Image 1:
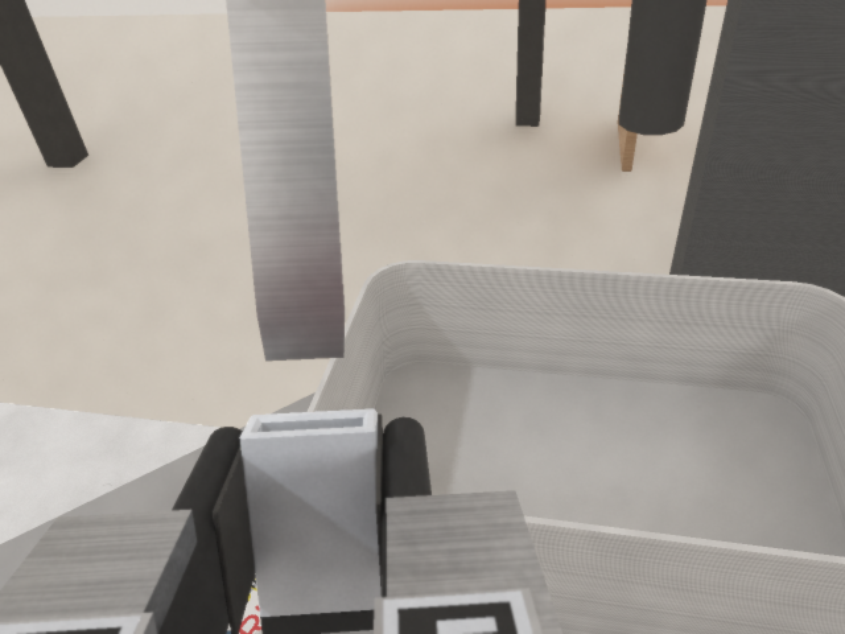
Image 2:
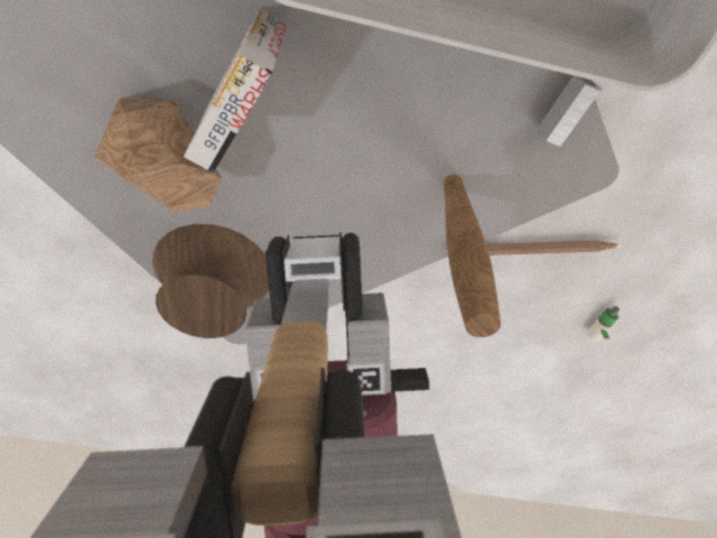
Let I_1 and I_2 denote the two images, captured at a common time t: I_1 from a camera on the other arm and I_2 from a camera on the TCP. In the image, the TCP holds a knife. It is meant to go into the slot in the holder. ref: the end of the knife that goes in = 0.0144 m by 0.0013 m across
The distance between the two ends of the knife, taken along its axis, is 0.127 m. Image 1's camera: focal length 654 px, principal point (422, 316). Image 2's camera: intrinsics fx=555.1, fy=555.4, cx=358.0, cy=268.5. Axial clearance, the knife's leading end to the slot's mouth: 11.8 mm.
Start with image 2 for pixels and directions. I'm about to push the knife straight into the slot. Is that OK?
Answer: Yes. It's lined up and straight, so guide it straight in.
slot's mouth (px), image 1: (310, 421)
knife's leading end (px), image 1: (305, 358)
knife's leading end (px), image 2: (311, 280)
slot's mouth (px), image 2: (312, 269)
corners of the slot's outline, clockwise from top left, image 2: (290, 264), (334, 262), (335, 274), (291, 276)
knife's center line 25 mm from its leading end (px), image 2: (307, 302)
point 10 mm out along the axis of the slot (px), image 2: (311, 276)
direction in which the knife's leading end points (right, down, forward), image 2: [-0.03, -0.29, 0.96]
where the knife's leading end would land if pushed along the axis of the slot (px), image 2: (313, 271)
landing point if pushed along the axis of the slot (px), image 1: (310, 423)
